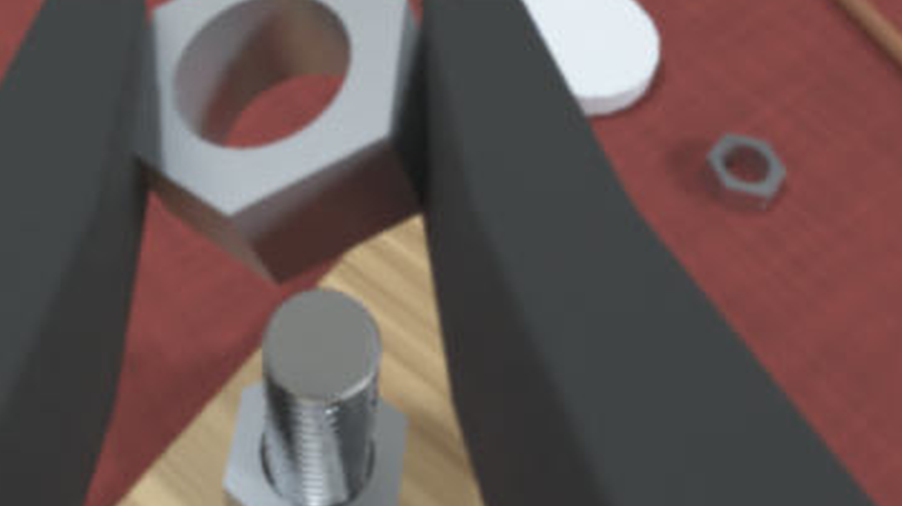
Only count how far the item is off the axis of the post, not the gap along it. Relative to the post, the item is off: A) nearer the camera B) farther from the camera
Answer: A
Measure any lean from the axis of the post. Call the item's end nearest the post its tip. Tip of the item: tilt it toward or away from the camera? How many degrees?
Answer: Toward, 3°
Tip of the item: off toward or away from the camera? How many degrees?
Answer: Away, 3°
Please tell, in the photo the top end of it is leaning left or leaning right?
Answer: left
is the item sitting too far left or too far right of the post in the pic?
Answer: too far left
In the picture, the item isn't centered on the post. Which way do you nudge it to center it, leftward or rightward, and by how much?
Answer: Rightward, 2 mm
